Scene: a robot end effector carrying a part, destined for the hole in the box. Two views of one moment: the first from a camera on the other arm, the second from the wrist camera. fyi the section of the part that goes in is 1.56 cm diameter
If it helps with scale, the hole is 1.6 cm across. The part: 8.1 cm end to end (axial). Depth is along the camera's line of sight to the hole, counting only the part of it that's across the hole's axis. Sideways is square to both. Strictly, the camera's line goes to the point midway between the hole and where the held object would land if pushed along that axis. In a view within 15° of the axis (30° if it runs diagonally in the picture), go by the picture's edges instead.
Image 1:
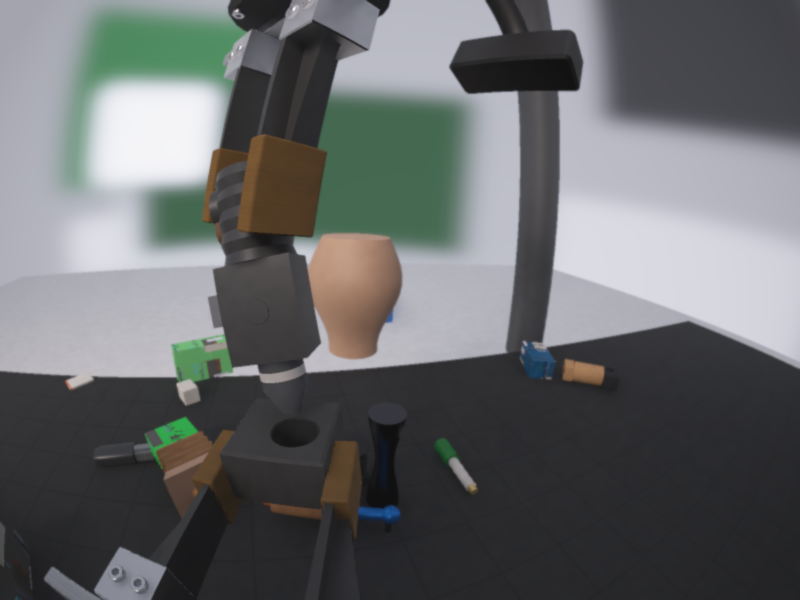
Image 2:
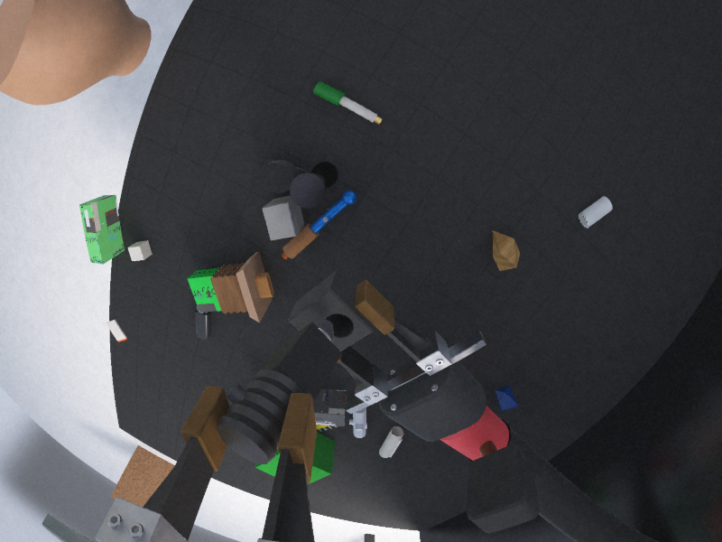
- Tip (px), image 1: (292, 410)
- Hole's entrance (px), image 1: (294, 431)
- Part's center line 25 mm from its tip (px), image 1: (275, 340)
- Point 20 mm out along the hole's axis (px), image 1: (285, 379)
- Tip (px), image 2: (327, 325)
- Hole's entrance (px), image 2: (338, 326)
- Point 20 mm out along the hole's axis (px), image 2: (333, 350)
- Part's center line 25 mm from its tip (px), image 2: (306, 354)
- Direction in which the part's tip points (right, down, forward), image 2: [0.31, -0.42, 0.85]
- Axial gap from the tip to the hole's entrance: 0.42 cm
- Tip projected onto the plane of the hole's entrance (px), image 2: (328, 320)
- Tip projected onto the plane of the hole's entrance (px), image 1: (294, 420)

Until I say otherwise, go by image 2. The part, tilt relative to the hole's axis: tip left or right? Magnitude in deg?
Right, 13 degrees

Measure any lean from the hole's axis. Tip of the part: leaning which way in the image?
Right

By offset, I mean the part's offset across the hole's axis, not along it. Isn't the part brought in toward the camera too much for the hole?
Yes

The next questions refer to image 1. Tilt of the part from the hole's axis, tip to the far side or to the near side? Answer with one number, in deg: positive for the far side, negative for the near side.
-12

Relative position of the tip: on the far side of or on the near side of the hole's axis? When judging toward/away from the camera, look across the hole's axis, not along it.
Far side

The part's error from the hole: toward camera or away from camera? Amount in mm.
Away from camera, 6.5 mm.
